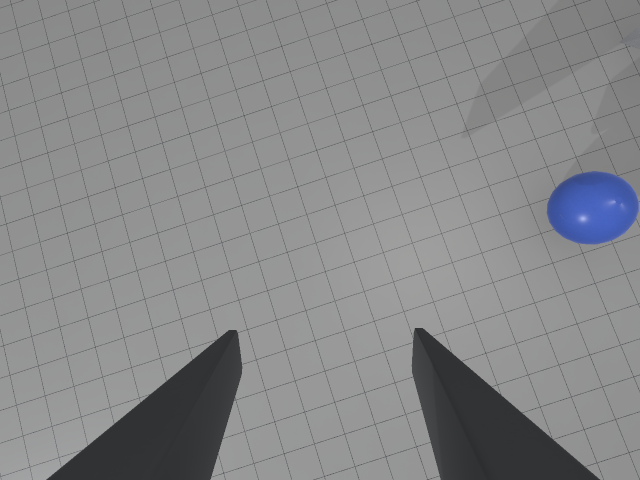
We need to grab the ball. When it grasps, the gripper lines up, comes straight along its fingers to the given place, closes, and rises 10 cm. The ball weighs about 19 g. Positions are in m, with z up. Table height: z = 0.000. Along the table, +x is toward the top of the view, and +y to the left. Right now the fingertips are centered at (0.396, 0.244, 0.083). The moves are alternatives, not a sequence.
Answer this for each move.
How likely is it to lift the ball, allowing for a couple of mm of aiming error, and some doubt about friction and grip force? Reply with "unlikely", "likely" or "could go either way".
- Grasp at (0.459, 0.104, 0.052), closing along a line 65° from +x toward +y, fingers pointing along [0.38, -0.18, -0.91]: unlikely
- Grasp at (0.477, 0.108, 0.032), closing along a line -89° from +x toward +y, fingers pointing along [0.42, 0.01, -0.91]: unlikely
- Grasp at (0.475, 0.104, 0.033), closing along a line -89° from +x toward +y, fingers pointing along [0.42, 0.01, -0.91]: unlikely
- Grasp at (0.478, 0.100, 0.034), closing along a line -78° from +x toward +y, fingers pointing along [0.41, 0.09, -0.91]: unlikely
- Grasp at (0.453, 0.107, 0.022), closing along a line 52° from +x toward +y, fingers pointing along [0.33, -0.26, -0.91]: could go either way
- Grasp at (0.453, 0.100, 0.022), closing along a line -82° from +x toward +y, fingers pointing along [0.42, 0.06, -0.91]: likely
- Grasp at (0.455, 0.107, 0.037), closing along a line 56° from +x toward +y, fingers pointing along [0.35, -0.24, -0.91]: unlikely
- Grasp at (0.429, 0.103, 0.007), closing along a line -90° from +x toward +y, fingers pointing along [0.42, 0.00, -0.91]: unlikely
